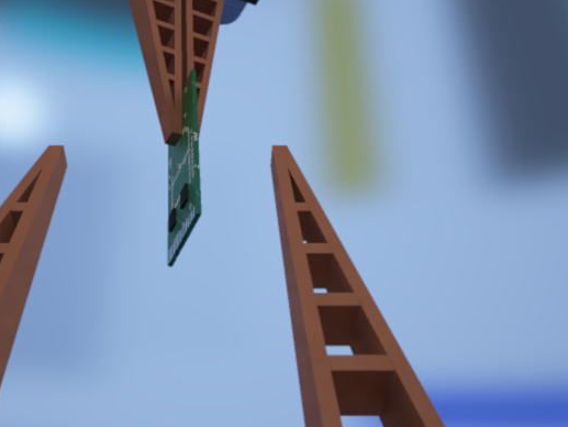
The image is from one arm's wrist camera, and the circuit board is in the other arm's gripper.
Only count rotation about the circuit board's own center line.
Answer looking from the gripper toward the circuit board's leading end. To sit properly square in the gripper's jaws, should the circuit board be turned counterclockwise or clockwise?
Counterclockwise
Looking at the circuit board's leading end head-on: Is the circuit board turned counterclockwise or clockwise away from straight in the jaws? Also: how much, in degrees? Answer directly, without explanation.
Counterclockwise, 6.8°
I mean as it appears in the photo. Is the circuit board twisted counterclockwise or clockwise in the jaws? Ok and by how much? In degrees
Counterclockwise, 6.8°
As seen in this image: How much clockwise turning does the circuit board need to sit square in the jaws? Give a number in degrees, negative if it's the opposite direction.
+6.8
